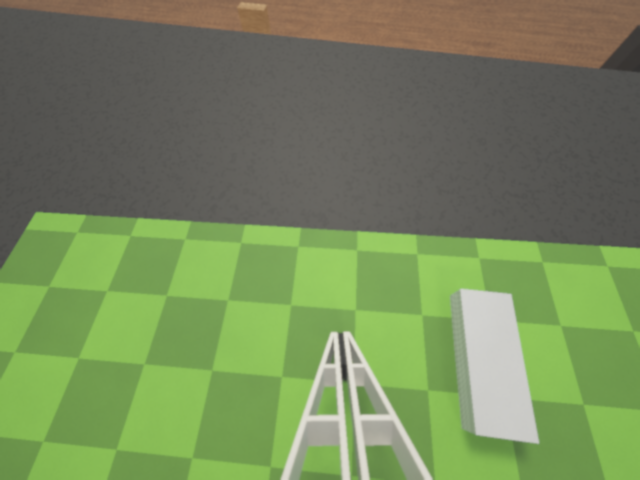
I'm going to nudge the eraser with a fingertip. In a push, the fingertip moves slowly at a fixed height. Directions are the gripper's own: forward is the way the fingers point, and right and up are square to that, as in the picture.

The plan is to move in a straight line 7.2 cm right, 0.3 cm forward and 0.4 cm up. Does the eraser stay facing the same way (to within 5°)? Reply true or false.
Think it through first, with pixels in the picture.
The push goes from [340, 340] to [495, 325].
In the picture, it goes mostly right.
The center of mass is at [487, 358].
The push's line passes above the center of mass.
Pushing right, above the center of mass, turns it clockwise.
Answer: false

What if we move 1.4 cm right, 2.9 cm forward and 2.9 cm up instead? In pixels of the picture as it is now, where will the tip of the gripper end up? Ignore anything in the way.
[362, 258]

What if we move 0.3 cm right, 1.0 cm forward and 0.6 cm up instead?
[345, 317]

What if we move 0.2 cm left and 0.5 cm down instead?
[335, 349]
